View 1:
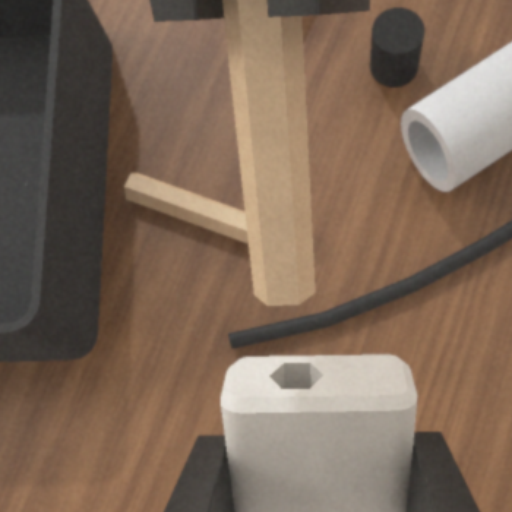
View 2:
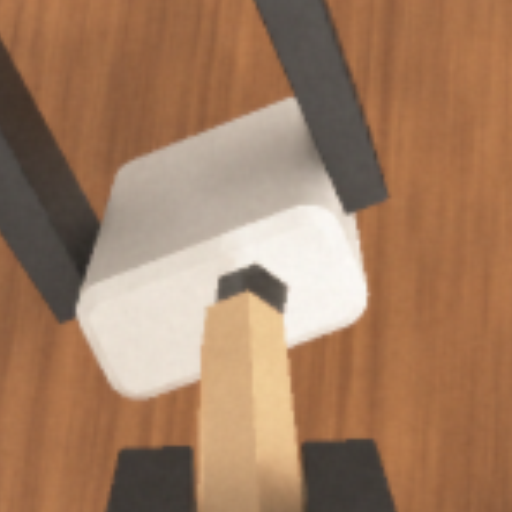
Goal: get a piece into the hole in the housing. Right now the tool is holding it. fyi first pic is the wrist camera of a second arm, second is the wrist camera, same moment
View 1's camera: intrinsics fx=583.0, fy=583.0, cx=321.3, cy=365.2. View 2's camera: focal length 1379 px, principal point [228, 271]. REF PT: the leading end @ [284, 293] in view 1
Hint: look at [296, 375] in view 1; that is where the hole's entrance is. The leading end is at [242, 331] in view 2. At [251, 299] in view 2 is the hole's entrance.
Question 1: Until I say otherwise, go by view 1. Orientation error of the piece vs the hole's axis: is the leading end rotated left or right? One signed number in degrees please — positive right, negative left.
2
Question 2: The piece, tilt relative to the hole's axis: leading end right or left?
Right
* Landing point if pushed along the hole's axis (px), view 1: [289, 390]
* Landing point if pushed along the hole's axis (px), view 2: [244, 263]
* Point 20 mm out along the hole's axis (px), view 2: [249, 371]
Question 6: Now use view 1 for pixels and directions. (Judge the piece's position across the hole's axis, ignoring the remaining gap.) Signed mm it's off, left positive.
1 mm
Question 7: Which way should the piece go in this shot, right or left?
It should go right.
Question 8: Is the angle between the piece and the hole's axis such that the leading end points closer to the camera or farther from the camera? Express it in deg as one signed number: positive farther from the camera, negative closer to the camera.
-1
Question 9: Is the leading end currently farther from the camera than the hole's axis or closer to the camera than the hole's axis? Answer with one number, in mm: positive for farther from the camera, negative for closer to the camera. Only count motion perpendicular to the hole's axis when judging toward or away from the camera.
-5
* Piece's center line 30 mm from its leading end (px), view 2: [247, 471]
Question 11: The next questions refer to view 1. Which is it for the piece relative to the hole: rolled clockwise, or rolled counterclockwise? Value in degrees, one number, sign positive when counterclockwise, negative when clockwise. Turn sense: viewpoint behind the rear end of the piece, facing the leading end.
0
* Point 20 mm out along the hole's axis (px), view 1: [292, 279]
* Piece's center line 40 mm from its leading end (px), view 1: [262, 12]
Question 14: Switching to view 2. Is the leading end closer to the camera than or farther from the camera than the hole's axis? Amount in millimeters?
Closer, 5 mm
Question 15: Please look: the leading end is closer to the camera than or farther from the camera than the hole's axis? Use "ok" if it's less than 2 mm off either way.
Closer
